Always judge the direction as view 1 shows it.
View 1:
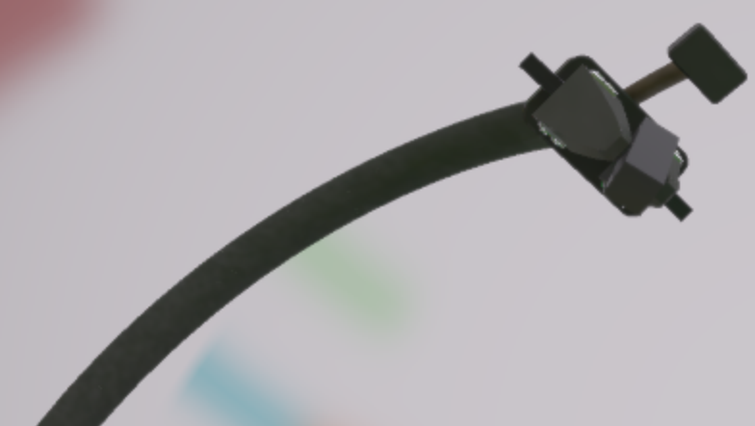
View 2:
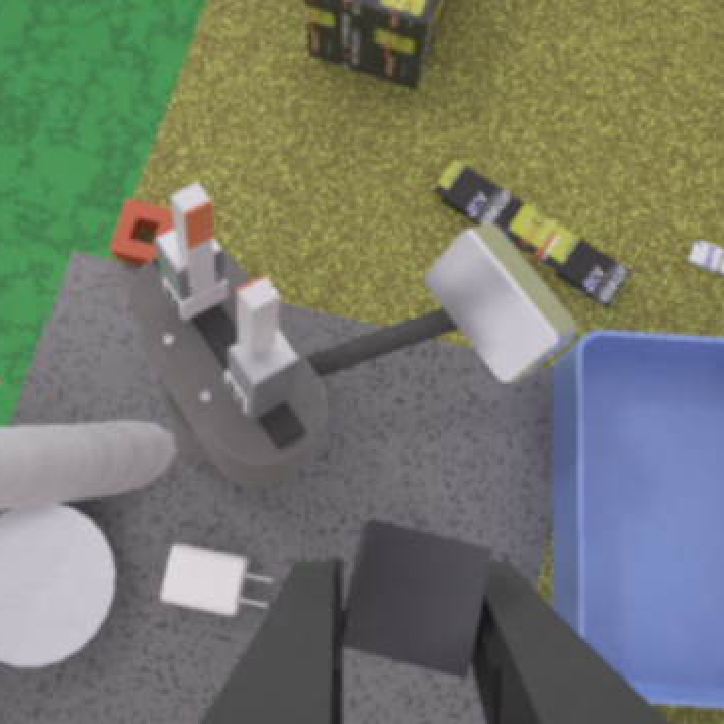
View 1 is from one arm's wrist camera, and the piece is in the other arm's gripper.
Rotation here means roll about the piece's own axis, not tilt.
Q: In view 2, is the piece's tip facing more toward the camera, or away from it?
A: away
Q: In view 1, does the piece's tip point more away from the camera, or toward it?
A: toward
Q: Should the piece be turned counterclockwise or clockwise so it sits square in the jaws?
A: clockwise
